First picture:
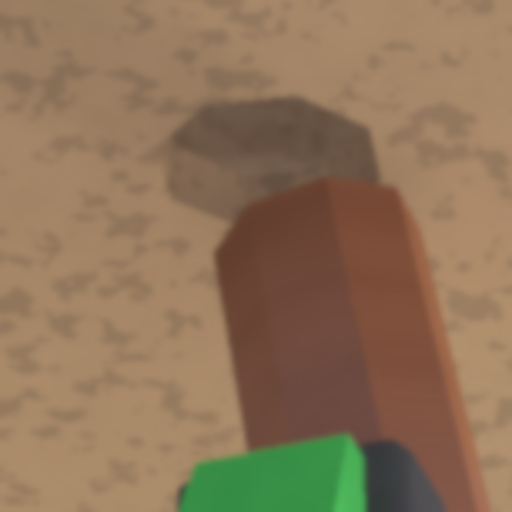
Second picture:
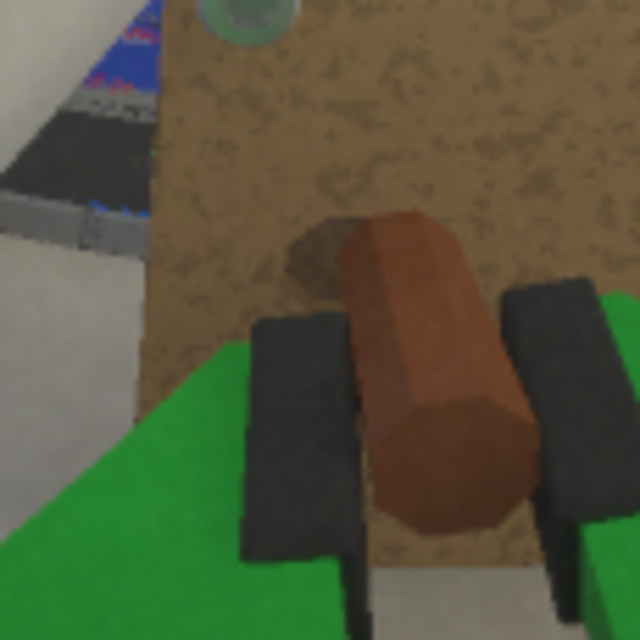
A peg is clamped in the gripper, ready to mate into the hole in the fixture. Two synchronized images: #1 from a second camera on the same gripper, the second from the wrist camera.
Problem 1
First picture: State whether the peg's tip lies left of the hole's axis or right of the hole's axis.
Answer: Right

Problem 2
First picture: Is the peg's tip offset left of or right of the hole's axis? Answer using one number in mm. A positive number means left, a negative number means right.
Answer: -2.0

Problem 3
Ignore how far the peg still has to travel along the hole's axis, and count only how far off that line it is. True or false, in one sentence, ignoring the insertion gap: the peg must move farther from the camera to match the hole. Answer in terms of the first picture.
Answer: False, it must not move farther from the camera.

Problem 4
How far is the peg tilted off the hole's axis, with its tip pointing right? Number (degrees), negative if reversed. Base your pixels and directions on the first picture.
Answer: -10

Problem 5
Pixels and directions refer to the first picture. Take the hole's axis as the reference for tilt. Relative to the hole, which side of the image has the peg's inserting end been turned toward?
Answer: Left

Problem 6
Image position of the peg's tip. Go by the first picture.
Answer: (317, 240)

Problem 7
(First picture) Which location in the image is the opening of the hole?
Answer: (269, 164)

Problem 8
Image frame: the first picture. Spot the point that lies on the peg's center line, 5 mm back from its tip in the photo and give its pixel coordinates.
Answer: (339, 344)

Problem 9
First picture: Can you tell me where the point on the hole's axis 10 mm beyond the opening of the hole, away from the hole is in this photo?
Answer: (265, 385)

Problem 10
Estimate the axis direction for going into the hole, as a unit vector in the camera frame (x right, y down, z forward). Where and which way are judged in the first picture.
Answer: [-0.05, -0.73, 0.68]

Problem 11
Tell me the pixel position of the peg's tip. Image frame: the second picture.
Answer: (398, 265)

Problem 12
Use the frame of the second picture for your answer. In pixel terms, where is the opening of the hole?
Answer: (348, 269)

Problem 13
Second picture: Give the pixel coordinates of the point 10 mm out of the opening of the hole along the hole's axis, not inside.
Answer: (354, 345)

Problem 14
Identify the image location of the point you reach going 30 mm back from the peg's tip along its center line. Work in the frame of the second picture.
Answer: (454, 461)

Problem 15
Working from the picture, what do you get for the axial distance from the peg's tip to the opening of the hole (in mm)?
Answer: 1.8 mm

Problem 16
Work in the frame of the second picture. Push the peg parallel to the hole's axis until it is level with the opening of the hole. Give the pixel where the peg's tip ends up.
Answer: (397, 252)

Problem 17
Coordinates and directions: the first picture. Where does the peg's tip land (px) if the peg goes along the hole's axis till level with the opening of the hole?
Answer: (317, 204)

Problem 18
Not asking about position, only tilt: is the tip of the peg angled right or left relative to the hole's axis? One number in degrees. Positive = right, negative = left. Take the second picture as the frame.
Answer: -2

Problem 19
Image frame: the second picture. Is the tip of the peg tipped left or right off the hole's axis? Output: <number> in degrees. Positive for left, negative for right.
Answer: 2
